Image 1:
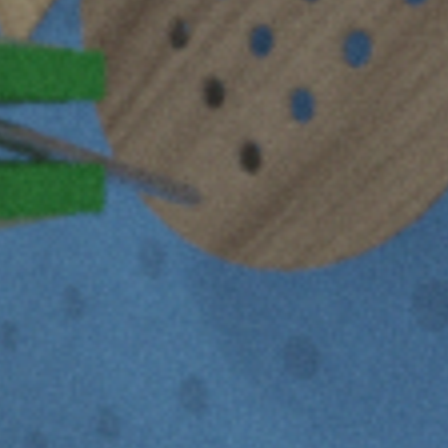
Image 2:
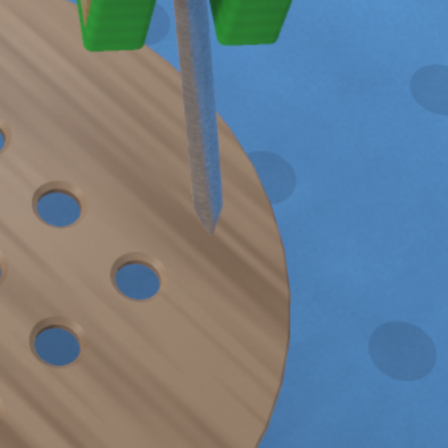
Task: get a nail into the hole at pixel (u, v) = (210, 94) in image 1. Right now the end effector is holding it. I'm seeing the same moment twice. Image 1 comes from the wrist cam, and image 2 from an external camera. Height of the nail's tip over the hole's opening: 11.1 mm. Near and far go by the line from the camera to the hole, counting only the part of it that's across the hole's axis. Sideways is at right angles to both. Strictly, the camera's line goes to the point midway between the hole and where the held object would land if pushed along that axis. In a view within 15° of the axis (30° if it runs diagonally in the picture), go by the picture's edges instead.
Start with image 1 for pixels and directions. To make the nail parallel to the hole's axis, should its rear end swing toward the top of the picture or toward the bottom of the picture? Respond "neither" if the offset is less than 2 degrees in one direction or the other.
down
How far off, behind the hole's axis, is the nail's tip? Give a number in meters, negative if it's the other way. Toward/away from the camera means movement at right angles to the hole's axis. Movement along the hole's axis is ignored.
-0.009
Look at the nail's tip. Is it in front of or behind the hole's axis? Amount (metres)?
in front, 0.009 m
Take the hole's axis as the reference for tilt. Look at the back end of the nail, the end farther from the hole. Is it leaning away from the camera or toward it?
Toward it
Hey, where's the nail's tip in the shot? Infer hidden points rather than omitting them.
[204, 201]
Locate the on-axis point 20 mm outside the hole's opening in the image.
[134, 91]
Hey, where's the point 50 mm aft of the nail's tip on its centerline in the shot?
[27, 142]
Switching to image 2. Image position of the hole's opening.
[58, 342]
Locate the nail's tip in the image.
[210, 234]
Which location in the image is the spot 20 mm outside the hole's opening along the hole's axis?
[78, 266]
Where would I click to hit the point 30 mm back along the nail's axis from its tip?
[195, 57]
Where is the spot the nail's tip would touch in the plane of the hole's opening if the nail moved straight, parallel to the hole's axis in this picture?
[194, 276]
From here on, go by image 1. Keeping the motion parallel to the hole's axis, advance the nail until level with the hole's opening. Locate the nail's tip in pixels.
[245, 197]
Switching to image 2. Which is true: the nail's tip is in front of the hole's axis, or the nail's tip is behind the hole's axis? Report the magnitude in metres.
behind, 0.016 m
